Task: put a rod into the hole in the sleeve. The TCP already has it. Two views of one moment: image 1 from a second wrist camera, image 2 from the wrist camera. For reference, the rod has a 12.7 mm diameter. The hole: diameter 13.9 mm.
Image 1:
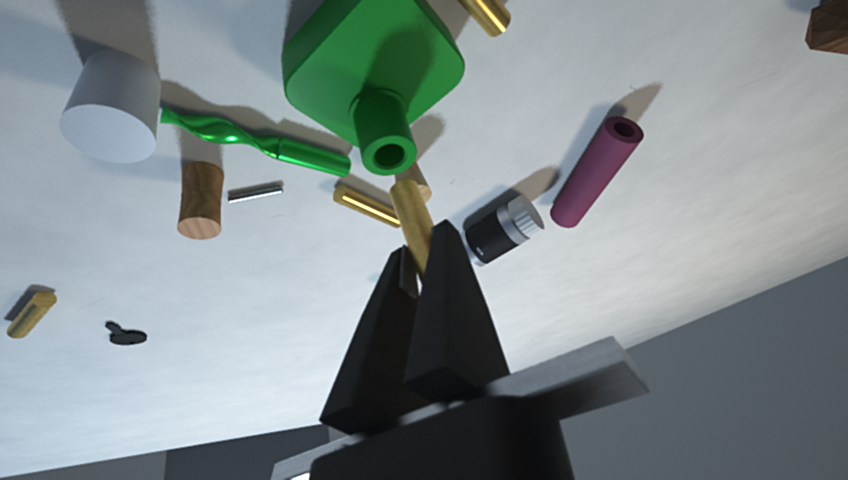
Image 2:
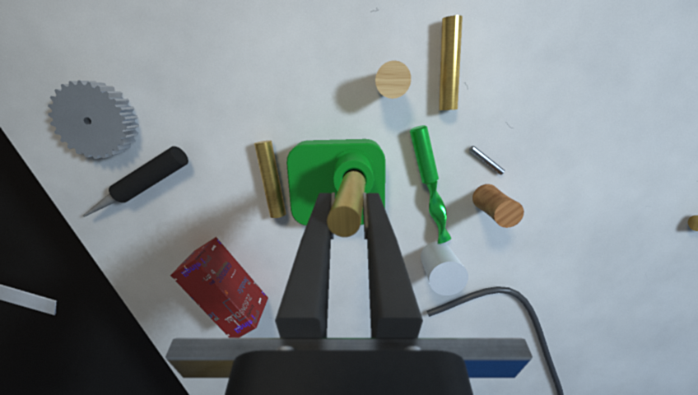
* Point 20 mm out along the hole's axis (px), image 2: x=354, y=190
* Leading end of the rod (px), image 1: x=403, y=190
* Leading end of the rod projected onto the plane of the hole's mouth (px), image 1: x=395, y=160
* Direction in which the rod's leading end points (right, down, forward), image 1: [-0.31, -0.79, 0.53]
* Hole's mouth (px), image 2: x=353, y=180
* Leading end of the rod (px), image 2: x=353, y=182
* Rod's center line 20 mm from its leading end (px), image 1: x=417, y=226
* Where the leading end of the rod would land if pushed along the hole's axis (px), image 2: x=353, y=174
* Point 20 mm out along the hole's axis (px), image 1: x=399, y=192
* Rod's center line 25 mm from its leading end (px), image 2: x=350, y=196
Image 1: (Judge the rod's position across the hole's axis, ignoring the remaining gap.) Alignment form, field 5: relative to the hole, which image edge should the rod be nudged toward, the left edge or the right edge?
Left edge
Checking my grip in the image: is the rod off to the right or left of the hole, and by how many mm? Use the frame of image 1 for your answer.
Right, 1.8 mm
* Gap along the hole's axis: 17.3 mm
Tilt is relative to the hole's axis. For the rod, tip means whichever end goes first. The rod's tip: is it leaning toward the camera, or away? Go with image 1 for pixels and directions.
away
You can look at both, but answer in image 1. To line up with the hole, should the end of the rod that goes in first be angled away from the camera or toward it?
toward
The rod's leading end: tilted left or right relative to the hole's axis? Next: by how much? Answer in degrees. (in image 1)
4° left
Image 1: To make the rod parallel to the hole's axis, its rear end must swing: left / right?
Left
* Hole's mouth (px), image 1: x=390, y=157
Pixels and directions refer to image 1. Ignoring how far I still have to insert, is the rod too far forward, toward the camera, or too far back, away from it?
It's too far back.
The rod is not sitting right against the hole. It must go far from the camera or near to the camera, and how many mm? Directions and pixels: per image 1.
Near to the camera, by 2.9 mm.
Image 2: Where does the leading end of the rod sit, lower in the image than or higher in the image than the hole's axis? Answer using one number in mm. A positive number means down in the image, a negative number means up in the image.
-3.4
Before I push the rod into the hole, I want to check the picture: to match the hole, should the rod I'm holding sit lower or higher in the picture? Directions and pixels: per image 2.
lower
